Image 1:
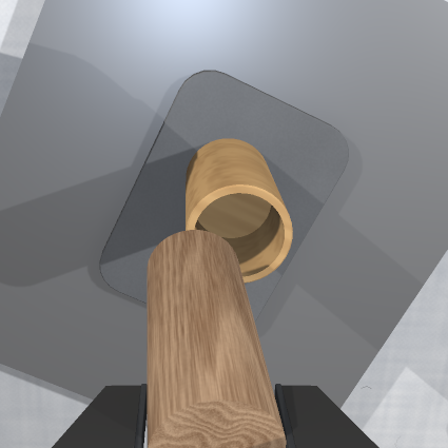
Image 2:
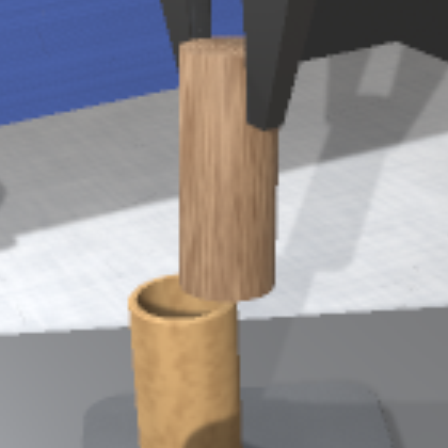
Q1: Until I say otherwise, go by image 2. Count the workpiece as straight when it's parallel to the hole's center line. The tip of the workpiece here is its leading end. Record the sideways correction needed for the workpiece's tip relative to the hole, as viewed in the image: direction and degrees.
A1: Right, 3°
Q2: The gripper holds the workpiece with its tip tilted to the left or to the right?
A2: The tip is tilted to the left.
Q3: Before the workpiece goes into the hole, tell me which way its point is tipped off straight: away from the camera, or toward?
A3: Toward
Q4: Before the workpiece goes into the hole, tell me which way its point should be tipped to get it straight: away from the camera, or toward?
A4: Away
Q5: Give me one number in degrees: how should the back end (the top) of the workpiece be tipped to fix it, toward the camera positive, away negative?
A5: +5°
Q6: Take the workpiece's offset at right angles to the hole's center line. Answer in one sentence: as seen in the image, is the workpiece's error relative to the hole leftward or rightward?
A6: Its error is rightward.
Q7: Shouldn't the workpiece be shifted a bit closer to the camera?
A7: No
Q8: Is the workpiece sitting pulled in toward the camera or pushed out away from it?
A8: Pulled in toward the camera, 7.6 mm.
